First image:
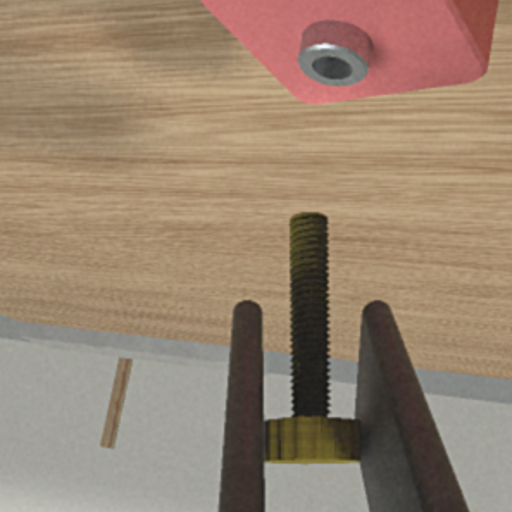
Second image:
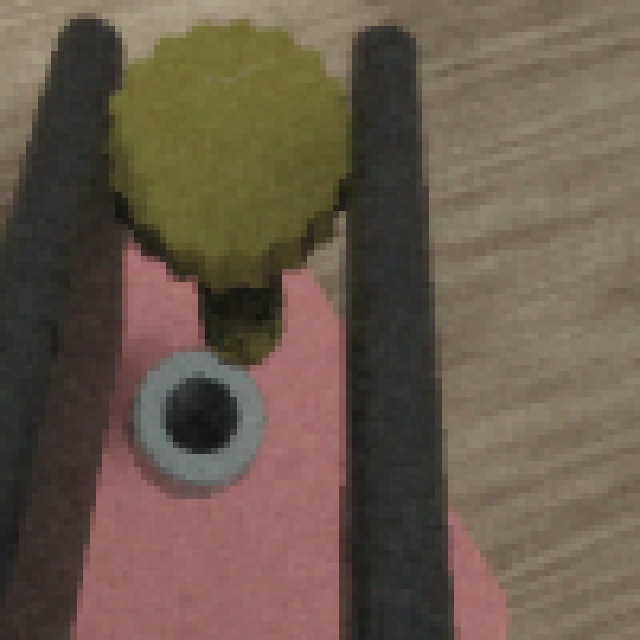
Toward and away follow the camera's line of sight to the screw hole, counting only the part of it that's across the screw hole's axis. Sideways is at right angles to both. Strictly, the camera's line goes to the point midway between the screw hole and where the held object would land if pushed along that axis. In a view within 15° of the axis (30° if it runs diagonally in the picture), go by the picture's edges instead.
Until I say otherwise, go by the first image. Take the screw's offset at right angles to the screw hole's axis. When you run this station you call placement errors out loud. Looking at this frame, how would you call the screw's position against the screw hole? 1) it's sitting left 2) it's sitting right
2
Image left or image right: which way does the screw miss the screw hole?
Image right
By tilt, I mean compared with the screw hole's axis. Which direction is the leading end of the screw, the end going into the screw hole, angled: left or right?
left
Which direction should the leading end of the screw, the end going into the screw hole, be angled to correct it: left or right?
right
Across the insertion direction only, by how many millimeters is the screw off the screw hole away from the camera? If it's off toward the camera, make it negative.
-1 mm
